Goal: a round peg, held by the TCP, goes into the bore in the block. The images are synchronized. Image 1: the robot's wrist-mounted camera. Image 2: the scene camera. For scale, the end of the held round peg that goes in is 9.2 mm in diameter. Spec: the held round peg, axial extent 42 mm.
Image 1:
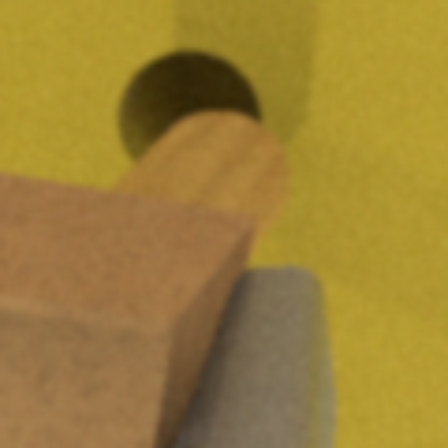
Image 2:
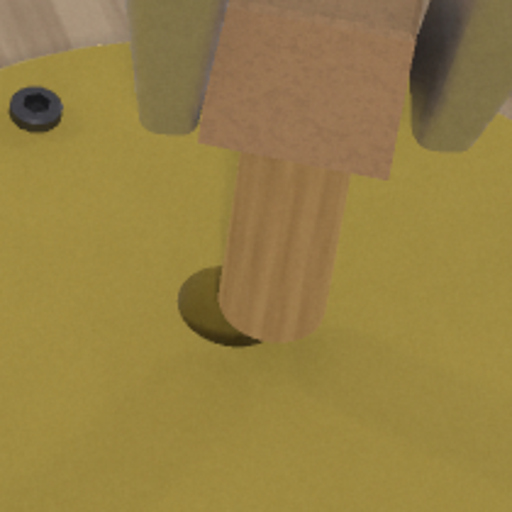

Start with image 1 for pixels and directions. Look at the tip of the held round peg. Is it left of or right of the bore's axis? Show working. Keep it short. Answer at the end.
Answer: Tip at (219, 179), bore at (189, 119)
Gap along the axis ≈ 4.2 mm
Pushed straight in, it lands at (234, 160)
Its miss has a component of 44.0 px right
Scale that way ≈ 15.23 px/mm
Offset = 44.0 / 15.23 = 2.9 mm
Answer: right
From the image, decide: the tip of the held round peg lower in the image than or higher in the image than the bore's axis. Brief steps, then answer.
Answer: Tip at (219, 179), bore at (189, 119)
Gap along the axis ≈ 4.2 mm
Pushed straight in, it lands at (234, 160)
Its miss has a component of 42.1 px down in the image
Scale that way ≈ 14.62 px/mm
Offset = 42.1 / 14.62 = 2.9 mm
Answer: lower
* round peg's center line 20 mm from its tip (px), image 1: (125, 289)
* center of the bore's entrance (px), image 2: (231, 305)
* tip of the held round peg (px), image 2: (272, 301)
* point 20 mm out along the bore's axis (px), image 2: (259, 150)
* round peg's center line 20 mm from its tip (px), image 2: (298, 143)
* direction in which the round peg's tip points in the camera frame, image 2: [0.05, 0.73, 0.68]
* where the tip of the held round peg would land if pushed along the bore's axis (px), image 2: (265, 333)
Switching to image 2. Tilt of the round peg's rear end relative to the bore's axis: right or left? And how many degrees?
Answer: 1 degree left
